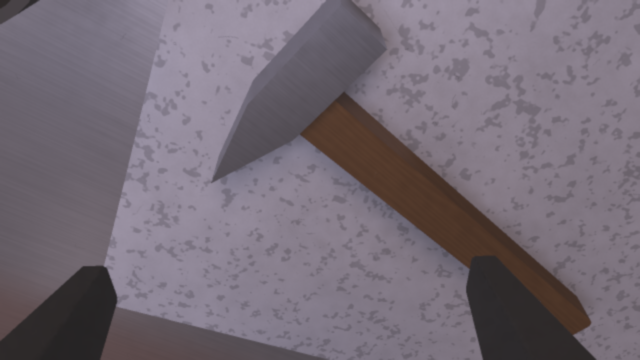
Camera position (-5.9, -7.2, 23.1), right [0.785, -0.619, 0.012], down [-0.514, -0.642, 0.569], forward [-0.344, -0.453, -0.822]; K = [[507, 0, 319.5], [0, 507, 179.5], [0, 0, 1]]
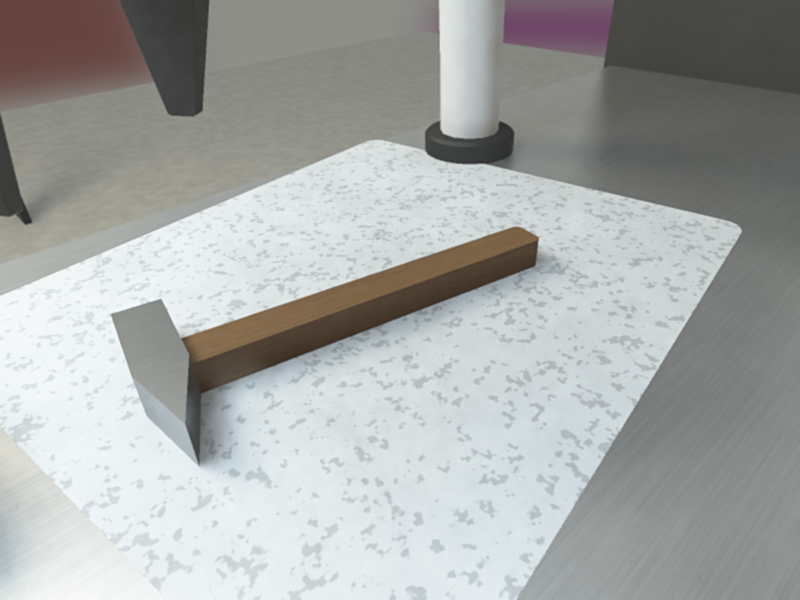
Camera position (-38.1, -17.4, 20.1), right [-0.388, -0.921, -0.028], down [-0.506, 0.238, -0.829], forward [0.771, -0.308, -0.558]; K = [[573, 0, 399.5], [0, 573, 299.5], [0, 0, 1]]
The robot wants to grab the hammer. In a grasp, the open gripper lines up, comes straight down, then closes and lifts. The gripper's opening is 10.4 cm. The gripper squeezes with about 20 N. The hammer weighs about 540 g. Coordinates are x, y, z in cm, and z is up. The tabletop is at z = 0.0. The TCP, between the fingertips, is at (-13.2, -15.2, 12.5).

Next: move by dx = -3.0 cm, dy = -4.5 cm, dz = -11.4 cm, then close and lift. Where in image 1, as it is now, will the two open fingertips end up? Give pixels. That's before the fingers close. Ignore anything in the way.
(211, 197) and (405, 192)

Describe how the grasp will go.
A finger hits the hammer on the way in.

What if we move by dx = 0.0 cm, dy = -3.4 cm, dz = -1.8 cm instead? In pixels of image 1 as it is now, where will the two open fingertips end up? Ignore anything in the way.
(206, 297) and (502, 289)

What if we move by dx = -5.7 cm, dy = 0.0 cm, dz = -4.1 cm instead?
(53, 270) and (314, 263)

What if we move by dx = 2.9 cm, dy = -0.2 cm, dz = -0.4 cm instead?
(189, 231) and (559, 221)

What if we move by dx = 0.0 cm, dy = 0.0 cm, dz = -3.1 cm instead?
(141, 215) and (445, 207)

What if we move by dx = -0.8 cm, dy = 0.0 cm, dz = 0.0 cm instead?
(95, 293) and (446, 284)

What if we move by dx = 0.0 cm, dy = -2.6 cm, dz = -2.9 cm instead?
(195, 263) and (483, 255)
